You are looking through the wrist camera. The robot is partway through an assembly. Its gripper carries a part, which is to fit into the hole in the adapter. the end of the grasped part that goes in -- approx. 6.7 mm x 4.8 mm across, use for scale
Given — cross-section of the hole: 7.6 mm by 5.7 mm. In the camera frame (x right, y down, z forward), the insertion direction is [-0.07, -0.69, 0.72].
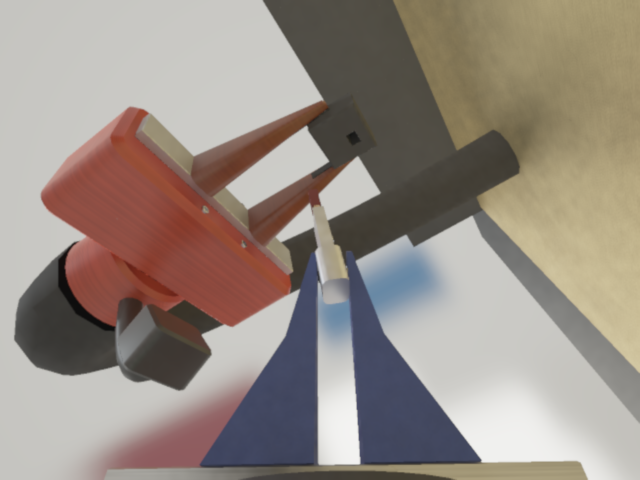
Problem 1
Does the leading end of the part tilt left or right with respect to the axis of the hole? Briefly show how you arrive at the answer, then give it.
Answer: Leading end at (312, 193)
50 mm back along its center line: (328, 258)
If it were straight, that would be at (318, 262)
The difference has a component of 10.2 px right
At about 2.31 px/mm, that's 10.2 / 2.31 = 4.4 mm
Its rear end leans asin(4.4 / 50) = 5° that way, so its leading end points left
=> Left
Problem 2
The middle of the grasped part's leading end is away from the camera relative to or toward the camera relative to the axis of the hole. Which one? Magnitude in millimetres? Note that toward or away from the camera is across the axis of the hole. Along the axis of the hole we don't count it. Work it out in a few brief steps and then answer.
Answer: Leading end at (312, 193), hole at (353, 138)
Gap along the axis ≈ 30.1 mm
Pushed straight in, it lands at (310, 163)
Its miss has a component of 15.8 px away from the camera
Scale that way ≈ 1.52 px/mm
Offset = 15.8 / 1.52 = 10.4 mm
=> Away, 10.4 mm
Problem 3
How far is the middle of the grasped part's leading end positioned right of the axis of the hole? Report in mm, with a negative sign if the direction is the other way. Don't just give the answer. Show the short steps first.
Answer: Leading end at (312, 193), hole at (353, 138)
Gap along the axis ≈ 30.1 mm
Pushed straight in, it lands at (310, 163)
Its miss has a component of 46.9 px left
Scale that way ≈ 1.72 px/mm
Offset = 46.9 / 1.72 = 27.3 mm
=> -27.3
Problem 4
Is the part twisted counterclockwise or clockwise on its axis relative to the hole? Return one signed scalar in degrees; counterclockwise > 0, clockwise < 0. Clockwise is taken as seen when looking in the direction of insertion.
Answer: -29
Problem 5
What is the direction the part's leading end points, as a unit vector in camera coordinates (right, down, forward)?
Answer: [-0.15, -0.66, 0.74]
